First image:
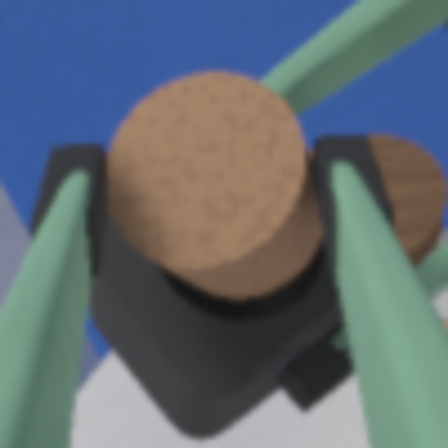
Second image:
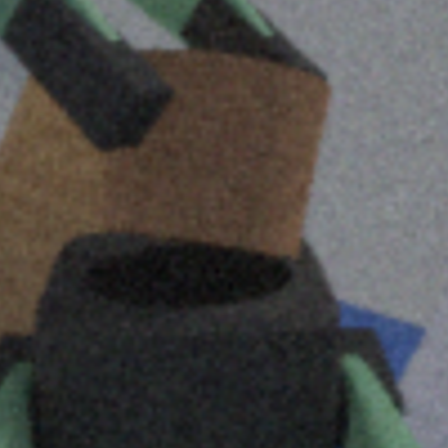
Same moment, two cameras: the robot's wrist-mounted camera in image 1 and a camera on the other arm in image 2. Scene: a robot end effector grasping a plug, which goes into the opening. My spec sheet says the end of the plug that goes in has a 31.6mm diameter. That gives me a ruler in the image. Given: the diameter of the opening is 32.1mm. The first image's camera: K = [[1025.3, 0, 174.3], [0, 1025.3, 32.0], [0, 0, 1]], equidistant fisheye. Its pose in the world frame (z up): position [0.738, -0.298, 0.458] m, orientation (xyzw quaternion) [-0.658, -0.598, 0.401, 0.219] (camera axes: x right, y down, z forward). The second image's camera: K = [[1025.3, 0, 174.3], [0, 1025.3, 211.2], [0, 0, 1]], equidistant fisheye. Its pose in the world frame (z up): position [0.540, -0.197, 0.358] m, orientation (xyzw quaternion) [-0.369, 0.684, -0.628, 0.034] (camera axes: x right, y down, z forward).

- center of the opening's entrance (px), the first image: [240, 238]
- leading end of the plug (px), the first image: [243, 217]
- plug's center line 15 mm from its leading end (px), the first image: [220, 189]
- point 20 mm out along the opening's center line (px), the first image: [249, 195]
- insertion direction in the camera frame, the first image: [-0.01, 0.54, 0.84]
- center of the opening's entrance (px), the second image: [188, 272]
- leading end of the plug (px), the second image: [198, 243]
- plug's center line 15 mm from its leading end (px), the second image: [212, 144]
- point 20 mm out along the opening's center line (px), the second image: [185, 143]
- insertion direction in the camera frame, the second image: [0.02, 0.97, 0.25]
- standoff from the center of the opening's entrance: 5.1 mm
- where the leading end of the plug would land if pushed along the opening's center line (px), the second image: [198, 275]
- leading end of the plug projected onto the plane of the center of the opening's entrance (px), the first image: [241, 227]
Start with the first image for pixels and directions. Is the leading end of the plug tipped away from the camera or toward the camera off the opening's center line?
away
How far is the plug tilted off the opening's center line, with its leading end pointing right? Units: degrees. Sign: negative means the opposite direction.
18
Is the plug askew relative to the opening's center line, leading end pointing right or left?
right
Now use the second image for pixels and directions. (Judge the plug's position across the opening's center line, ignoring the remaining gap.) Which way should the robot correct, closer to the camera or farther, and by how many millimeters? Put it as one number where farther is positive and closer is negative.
+1.4 mm
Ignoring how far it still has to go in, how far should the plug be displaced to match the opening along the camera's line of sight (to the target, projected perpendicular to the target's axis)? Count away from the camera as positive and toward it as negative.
+1.4 mm
